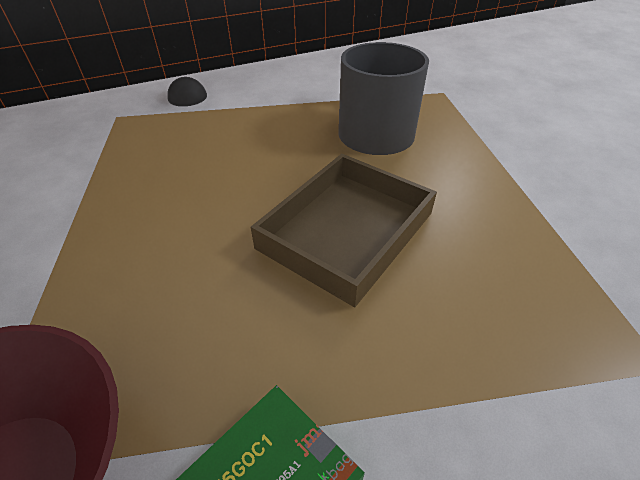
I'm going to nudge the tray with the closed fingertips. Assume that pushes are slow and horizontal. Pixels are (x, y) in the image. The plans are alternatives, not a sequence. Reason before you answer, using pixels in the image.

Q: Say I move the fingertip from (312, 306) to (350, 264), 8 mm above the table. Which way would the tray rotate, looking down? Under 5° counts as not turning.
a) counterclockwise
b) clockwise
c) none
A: Center of mass: (347, 223)
Looking along the push, its line passes 25 mm right of the center of mass.
Pushing on the right turns it counterclockwise.
Answer: a

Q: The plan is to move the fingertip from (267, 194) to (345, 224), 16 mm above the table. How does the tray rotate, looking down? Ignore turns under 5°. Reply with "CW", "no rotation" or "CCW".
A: Center of mass: (347, 223)
Looking along the push, its line passes 10 mm right of the center of mass.
Pushing on the right turns it counterclockwise.
Answer: CCW

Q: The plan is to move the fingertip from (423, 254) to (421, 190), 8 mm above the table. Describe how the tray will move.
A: Center of mass: (347, 223)
Looking along the push, its line passes 57 mm right of the center of mass.
Pushing on the right turns it counterclockwise.
Answer: It slides, and turns counterclockwise by about 15° (seen from above).

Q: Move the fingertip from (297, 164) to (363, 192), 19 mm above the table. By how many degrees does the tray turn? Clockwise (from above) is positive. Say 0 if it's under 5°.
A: Center of mass: (347, 223)
Looking along the push, its line passes 27 mm left of the center of mass.
Pushing on the left turns it clockwise.
Answer: 28

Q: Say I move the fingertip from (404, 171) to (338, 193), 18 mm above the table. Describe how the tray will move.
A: Center of mass: (347, 223)
Looking along the push, its line passes 24 mm right of the center of mass.
Pushing on the right turns it counterclockwise.
Answer: It slides, and turns counterclockwise by about 25° (seen from above).

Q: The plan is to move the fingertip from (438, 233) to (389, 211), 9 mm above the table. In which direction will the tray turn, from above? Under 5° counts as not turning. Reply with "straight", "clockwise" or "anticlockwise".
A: Center of mass: (347, 223)
Looking along the push, its line passes 29 mm right of the center of mass.
Pushing on the right turns it counterclockwise.
Answer: anticlockwise

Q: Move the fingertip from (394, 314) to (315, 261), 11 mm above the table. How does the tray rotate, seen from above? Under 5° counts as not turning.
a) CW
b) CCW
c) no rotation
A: Center of mass: (347, 223)
Looking along the push, its line passes 47 mm left of the center of mass.
Pushing on the left turns it clockwise.
Answer: a

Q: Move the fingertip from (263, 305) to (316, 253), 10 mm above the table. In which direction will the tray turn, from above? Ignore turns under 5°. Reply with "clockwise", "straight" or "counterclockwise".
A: Center of mass: (347, 223)
Looking along the push, its line passes 1 mm right of the center of mass.
That leaves almost no lever to turn it.
Answer: straight
